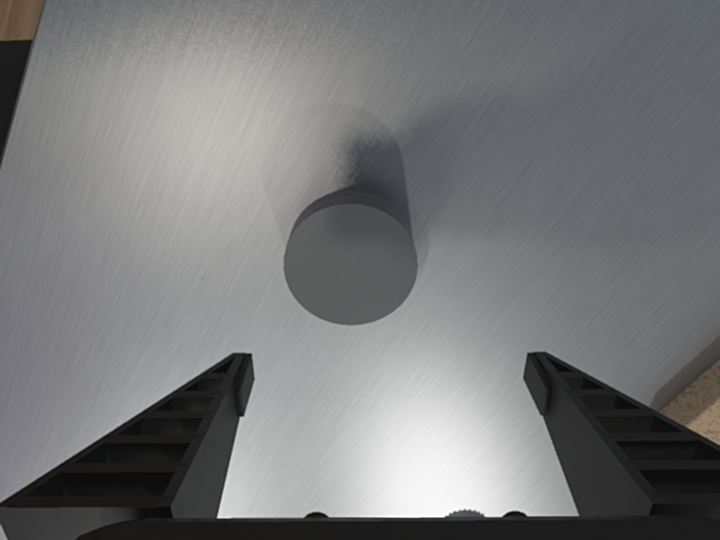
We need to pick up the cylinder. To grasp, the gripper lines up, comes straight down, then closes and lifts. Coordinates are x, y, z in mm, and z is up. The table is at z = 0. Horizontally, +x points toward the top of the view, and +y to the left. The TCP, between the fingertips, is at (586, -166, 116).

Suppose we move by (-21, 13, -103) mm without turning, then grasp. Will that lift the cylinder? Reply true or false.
true

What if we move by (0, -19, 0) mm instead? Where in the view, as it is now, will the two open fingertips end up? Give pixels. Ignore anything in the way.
(313, 366) and (583, 365)

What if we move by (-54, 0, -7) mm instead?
(270, 473) and (498, 472)
